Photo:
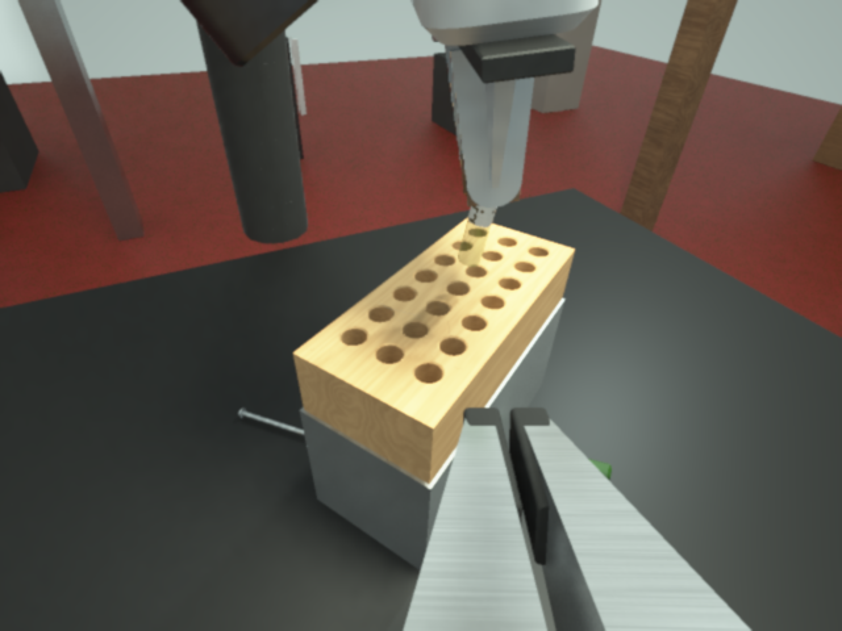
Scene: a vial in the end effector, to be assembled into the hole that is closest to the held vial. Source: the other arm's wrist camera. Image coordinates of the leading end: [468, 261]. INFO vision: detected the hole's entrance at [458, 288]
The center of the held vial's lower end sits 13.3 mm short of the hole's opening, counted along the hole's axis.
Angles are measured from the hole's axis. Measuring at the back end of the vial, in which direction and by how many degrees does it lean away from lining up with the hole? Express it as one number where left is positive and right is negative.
-8.9°

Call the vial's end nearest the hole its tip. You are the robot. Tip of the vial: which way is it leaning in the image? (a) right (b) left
b

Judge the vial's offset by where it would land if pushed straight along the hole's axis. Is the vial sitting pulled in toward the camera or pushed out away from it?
Pushed out away from the camera, 3 mm.

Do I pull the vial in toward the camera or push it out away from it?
Pull it in toward the camera, 3 mm.
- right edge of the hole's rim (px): [469, 289]
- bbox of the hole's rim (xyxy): [446, 281, 469, 294]
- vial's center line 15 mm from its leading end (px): [476, 231]
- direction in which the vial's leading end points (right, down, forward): [-0.18, 0.78, 0.60]
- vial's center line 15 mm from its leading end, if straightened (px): [471, 231]
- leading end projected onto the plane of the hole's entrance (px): [465, 285]
